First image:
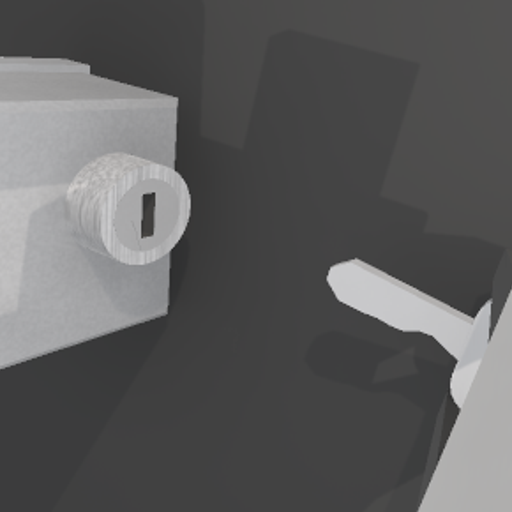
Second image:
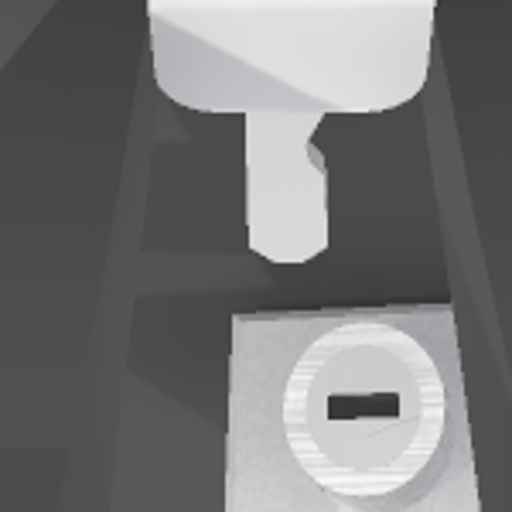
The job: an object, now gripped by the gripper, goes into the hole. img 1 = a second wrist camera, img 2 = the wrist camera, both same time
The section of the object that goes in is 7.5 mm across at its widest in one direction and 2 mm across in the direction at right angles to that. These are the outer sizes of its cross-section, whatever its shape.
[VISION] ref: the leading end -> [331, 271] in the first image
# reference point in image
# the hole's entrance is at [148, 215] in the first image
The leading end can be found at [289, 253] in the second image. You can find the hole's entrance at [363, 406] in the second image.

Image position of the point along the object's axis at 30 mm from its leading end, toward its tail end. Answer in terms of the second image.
[290, 60]

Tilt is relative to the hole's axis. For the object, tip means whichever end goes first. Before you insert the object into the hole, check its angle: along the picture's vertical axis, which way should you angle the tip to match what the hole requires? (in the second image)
Up

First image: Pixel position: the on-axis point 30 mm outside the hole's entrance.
[276, 262]

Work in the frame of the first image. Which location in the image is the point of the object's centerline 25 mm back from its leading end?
[467, 342]

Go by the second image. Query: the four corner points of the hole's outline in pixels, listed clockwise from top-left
[327, 395], [398, 392], [399, 417], [327, 420]

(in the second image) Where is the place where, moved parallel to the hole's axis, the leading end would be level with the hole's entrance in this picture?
[362, 373]

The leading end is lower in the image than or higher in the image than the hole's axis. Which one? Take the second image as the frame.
Higher

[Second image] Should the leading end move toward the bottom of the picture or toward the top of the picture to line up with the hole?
Down

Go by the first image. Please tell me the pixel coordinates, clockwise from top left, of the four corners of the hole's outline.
[142, 194], [155, 192], [153, 235], [140, 238]

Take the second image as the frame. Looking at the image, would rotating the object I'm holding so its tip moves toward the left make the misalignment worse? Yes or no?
Yes

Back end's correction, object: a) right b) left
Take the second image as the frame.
b

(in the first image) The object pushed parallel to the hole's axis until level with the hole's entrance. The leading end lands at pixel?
[165, 212]

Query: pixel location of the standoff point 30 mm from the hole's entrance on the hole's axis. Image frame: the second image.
[307, 321]

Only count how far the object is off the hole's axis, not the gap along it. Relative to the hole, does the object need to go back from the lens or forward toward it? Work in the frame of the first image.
Forward toward the lens, 3.2 mm.
